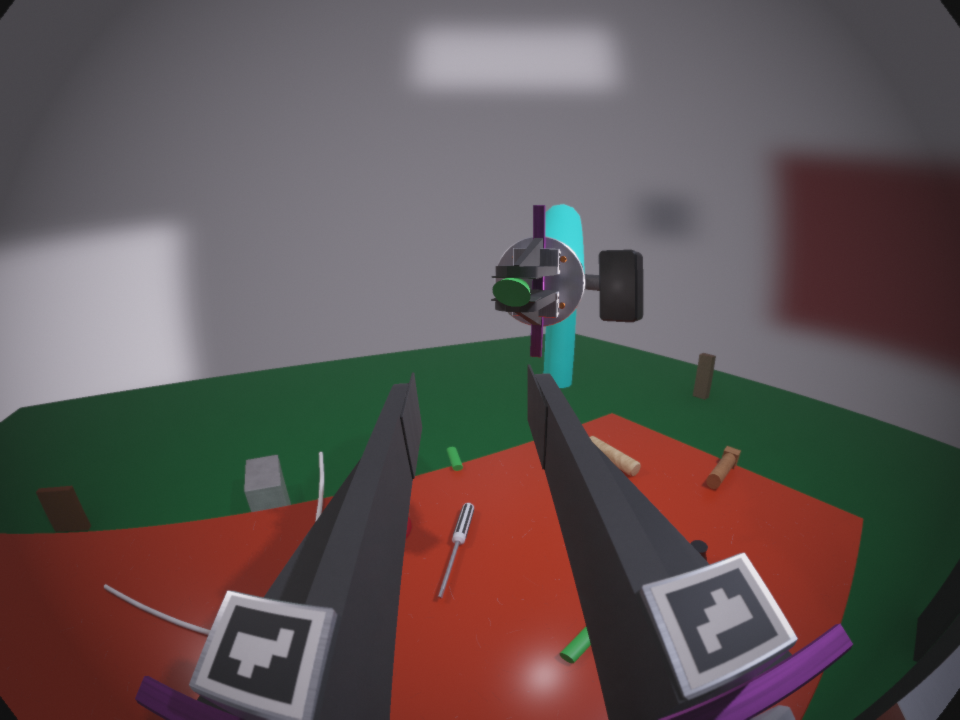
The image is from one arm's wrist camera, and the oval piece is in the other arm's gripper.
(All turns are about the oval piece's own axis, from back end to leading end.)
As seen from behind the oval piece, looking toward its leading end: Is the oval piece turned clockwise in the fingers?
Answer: no
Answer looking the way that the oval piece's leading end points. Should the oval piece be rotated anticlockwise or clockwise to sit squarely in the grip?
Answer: clockwise
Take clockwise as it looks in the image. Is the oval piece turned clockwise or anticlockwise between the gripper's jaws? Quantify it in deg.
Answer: clockwise, 15°
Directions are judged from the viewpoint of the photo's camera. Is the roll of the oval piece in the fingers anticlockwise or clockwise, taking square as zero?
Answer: clockwise
